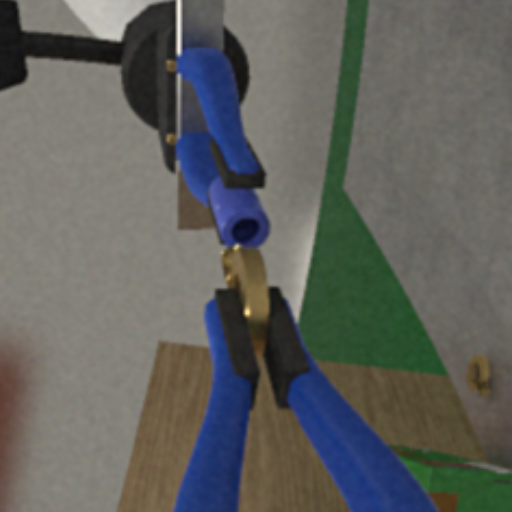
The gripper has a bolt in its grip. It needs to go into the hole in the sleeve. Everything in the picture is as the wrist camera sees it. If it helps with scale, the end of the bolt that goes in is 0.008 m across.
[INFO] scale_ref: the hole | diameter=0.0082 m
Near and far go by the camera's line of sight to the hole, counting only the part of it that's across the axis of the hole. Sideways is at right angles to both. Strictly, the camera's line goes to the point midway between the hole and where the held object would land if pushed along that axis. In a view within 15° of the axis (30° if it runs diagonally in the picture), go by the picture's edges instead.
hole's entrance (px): x=246, y=231
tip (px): x=235, y=257
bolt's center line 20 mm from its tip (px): x=246, y=304
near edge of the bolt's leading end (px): x=231, y=245
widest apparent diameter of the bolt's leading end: 29 px
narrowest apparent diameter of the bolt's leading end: 24 px
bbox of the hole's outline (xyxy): [231, 217, 261, 243]
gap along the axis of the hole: 5.2 mm
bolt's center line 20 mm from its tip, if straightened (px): x=250, y=304
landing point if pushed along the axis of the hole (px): x=232, y=246

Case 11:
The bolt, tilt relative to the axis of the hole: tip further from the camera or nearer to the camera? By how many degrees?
further, 1 degree

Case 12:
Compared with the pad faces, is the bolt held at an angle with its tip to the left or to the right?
right

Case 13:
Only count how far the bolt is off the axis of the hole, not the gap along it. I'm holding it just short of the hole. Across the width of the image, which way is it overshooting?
To the left.

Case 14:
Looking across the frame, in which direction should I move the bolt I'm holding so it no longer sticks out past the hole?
To the right.

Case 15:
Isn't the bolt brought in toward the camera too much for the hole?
No

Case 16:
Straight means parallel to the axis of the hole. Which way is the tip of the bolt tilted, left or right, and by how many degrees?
Right, 2 degrees

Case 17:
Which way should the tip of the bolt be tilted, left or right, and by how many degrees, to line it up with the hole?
Left, 2 degrees
